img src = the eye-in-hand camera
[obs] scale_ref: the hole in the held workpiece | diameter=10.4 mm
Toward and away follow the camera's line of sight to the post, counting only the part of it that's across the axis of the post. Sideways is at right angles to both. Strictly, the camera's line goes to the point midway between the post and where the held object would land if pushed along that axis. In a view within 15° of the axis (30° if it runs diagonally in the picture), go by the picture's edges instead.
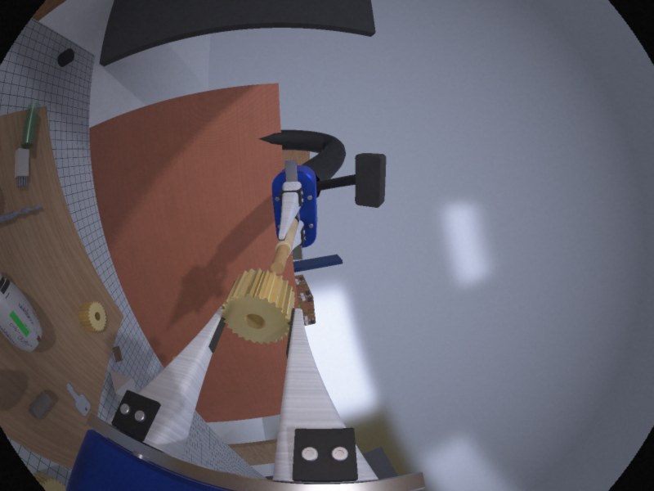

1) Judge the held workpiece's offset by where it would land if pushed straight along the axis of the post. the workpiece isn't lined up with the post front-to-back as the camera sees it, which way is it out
forward, toward the camera

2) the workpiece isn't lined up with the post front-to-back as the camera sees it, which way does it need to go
back, away from the camera

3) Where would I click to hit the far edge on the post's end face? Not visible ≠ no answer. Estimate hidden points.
(275, 273)

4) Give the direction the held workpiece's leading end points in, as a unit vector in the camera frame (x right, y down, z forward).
[-0.01, -0.47, 0.88]

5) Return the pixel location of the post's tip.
(277, 268)

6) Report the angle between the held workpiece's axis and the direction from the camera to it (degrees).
42

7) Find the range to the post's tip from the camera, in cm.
16.4 cm

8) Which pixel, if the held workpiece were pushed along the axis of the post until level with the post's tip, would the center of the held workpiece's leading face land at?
(275, 257)

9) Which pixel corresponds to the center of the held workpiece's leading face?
(263, 294)

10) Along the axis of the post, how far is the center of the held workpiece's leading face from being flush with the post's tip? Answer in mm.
40 mm
